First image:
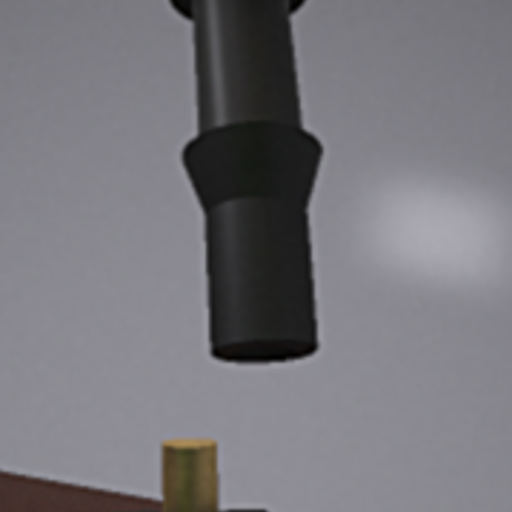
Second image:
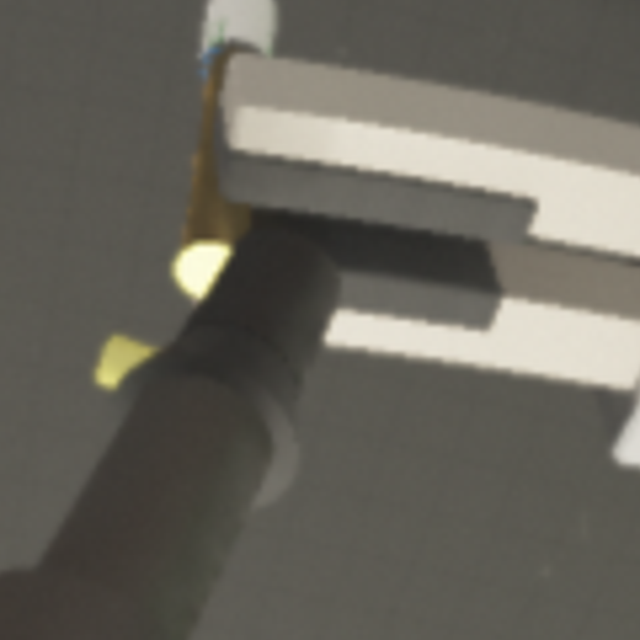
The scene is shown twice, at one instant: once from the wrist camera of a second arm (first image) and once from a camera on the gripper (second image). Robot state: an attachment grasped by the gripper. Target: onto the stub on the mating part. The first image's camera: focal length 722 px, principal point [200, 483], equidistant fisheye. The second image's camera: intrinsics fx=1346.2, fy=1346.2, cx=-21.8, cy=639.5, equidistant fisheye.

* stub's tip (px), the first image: [189, 442]
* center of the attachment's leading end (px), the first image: [264, 353]
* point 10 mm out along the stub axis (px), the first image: [188, 373]
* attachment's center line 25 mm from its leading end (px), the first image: [254, 182]
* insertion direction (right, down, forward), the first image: [0.01, 0.98, 0.21]
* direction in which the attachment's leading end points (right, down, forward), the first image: [0.04, 1.00, -0.03]
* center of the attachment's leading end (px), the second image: [282, 280]
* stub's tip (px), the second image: [210, 271]
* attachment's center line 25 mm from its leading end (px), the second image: [215, 409]
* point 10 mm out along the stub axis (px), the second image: [204, 318]
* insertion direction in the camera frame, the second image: [0.20, -0.77, 0.60]
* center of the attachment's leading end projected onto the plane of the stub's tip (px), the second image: [286, 219]
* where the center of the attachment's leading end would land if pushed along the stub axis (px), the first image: [264, 450]

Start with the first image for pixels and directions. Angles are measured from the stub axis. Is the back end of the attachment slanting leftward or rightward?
It slants leftward.

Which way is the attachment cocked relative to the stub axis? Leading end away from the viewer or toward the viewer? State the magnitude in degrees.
toward, 13.9°

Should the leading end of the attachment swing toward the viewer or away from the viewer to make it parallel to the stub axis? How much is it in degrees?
away, 13.9°

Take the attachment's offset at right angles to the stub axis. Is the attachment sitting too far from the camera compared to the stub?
No

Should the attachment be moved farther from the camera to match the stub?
Yes

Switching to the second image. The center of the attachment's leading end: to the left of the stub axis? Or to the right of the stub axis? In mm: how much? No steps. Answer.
right, 8.8 mm
